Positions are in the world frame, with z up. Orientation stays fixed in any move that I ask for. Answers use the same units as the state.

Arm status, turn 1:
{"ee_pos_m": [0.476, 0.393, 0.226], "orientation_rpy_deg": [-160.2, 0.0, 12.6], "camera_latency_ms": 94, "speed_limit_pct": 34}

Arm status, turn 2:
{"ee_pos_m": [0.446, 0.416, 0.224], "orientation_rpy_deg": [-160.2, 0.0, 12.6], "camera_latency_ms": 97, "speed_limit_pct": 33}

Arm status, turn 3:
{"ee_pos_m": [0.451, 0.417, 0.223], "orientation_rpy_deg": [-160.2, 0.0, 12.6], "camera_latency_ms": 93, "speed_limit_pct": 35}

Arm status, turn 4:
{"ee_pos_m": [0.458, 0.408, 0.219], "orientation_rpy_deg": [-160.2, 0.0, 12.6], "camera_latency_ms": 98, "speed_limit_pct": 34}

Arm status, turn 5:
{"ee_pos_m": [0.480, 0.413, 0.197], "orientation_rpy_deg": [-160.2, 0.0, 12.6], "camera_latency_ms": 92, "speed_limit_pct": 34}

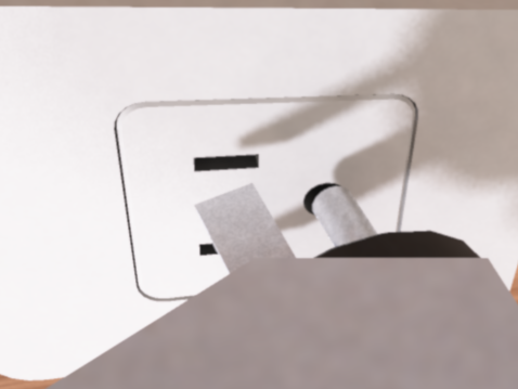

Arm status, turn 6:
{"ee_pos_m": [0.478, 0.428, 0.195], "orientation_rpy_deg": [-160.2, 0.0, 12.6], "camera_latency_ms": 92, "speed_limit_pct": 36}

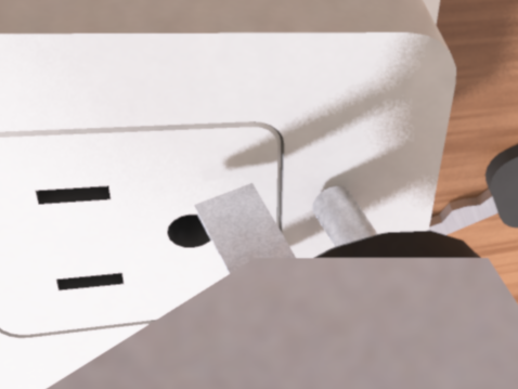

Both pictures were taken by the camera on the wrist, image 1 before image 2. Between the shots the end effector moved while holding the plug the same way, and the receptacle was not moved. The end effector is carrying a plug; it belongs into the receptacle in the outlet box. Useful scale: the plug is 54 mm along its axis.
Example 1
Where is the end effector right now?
[0.478, 0.428, 0.195]
